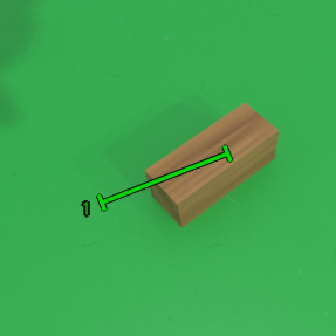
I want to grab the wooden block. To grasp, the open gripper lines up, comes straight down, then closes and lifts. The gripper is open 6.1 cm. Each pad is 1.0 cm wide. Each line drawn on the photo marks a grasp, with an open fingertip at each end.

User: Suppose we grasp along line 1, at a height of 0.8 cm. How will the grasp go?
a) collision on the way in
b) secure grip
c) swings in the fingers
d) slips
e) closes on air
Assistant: a
